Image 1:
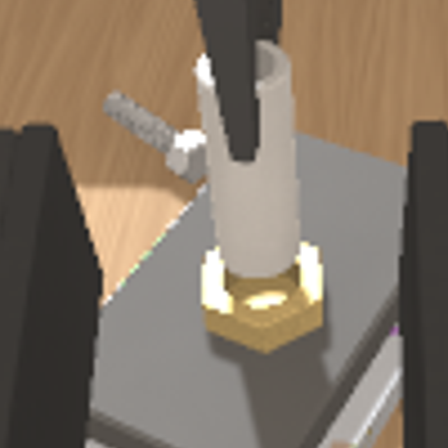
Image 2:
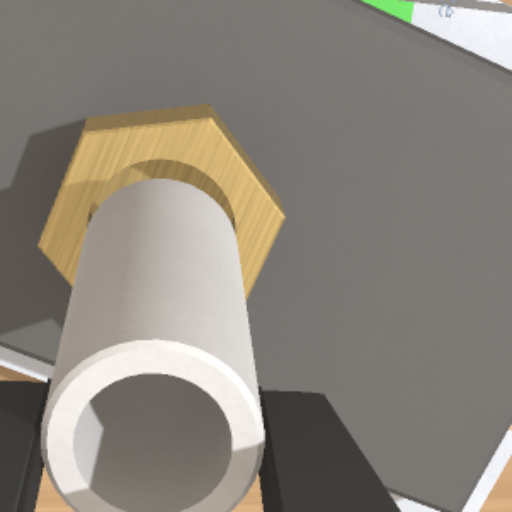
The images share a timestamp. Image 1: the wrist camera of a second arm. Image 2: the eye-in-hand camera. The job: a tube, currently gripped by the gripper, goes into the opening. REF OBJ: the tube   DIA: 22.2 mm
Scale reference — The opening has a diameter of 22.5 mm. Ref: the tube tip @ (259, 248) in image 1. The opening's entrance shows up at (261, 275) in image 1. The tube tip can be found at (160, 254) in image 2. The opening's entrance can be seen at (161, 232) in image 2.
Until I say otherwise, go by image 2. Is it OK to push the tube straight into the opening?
Yes. It's lined up and straight, so guide it straight in.
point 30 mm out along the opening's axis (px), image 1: (254, 196)
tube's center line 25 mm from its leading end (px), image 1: (252, 179)
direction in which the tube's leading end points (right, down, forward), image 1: [0.02, 0.69, 0.73]
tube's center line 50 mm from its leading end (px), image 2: (154, 398)
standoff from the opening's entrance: 10.8 mm
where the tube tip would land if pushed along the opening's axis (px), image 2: (161, 232)
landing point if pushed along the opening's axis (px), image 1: (261, 275)
